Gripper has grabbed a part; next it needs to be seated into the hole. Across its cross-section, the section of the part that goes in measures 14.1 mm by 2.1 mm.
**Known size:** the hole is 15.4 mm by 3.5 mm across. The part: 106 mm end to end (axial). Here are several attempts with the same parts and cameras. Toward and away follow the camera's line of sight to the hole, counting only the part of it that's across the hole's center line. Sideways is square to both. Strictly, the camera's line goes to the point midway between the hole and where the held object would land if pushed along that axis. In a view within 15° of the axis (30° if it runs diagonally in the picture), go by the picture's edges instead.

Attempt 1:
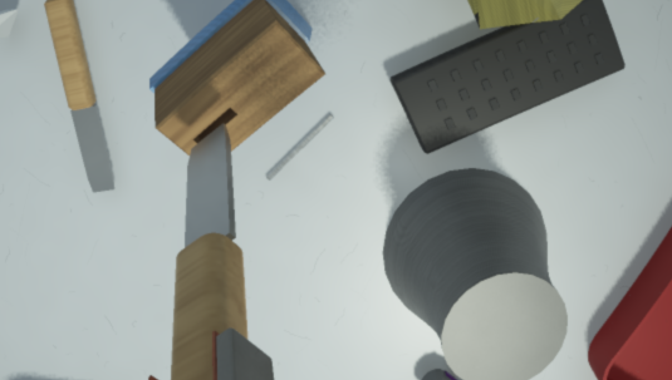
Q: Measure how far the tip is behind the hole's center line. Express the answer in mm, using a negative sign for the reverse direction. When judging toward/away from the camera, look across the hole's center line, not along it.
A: -3
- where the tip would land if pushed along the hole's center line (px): (205, 119)

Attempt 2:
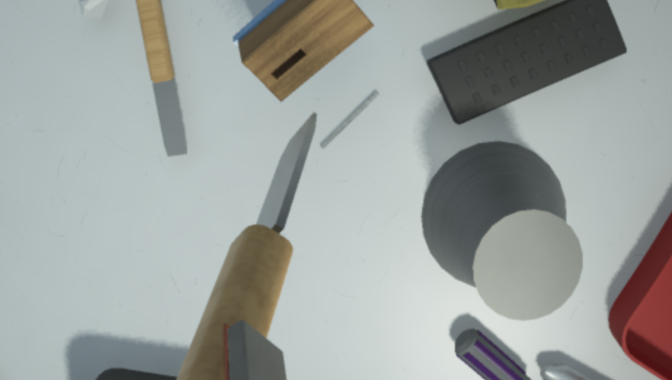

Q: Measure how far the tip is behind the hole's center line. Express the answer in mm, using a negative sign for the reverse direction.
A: -6
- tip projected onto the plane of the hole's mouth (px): (274, 52)

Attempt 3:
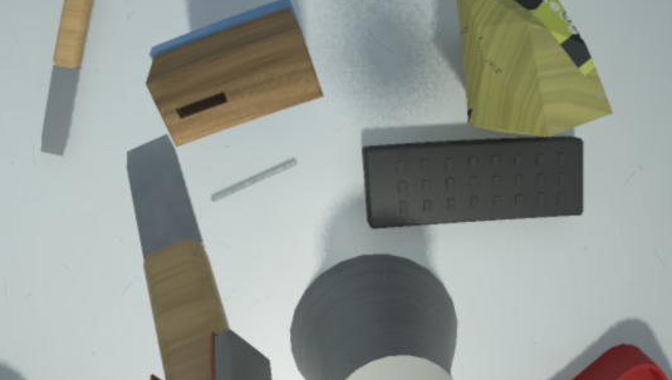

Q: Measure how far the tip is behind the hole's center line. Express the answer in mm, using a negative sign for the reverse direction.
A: 8
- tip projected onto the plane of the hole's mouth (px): (152, 122)

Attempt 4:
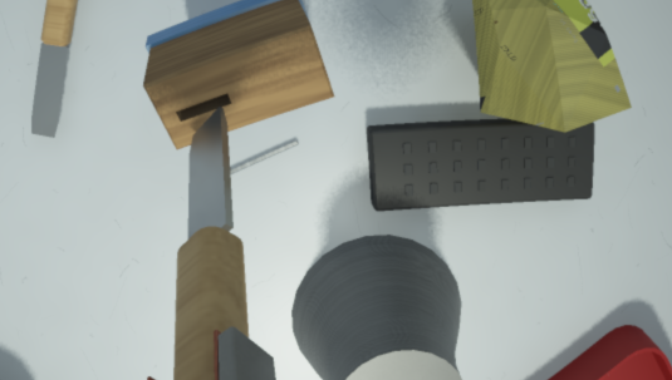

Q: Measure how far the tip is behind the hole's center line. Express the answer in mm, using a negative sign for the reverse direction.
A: 3
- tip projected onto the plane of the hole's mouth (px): (207, 117)

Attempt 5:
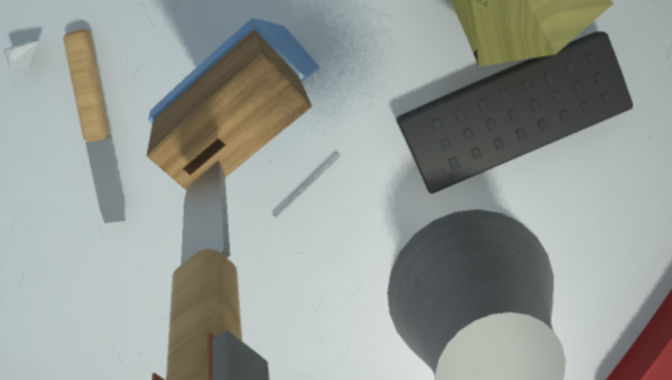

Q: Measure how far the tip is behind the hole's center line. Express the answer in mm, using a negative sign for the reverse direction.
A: 0
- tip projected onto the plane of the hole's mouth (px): (204, 157)

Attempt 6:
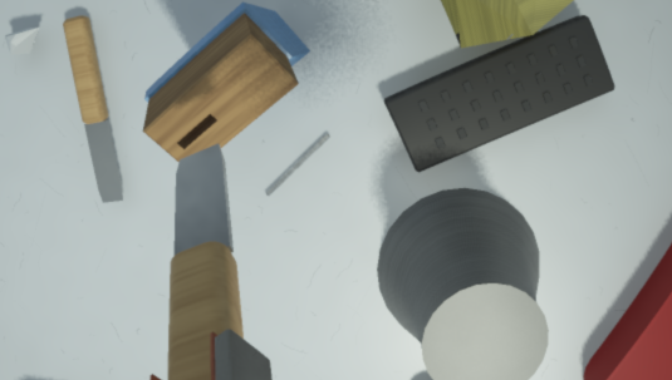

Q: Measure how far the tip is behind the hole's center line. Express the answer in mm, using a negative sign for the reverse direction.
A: -5
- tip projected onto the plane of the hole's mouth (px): (199, 117)

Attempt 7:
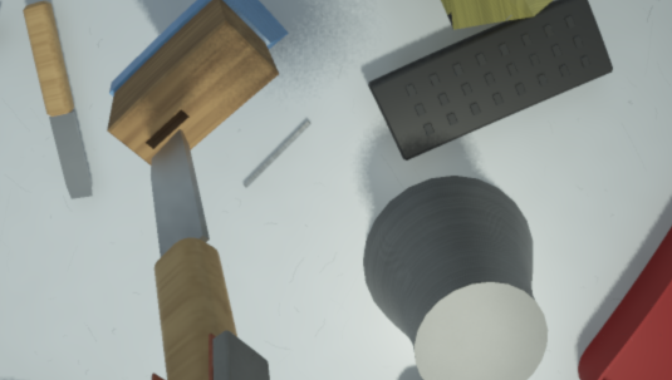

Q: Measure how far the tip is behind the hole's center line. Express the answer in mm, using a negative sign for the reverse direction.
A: 0
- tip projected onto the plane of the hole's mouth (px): (166, 130)

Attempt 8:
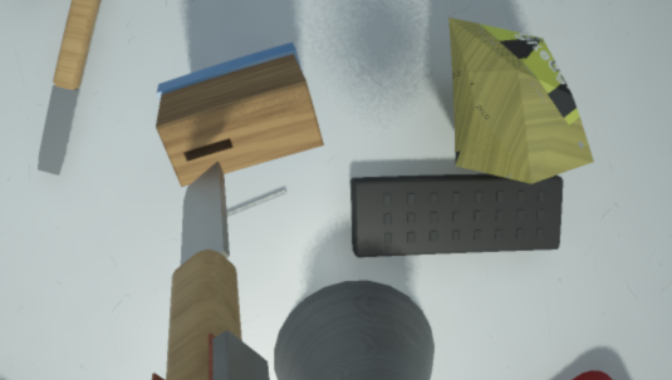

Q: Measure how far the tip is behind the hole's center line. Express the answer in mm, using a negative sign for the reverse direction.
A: 1
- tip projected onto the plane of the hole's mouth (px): (203, 154)
